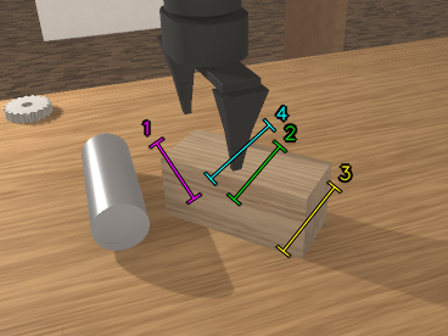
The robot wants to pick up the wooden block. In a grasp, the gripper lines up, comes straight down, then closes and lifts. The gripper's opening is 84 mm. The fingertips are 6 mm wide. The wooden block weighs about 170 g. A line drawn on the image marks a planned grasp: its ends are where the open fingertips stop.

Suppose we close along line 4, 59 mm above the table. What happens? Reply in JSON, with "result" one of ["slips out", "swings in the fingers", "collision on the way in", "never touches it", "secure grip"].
{"result": "never touches it"}
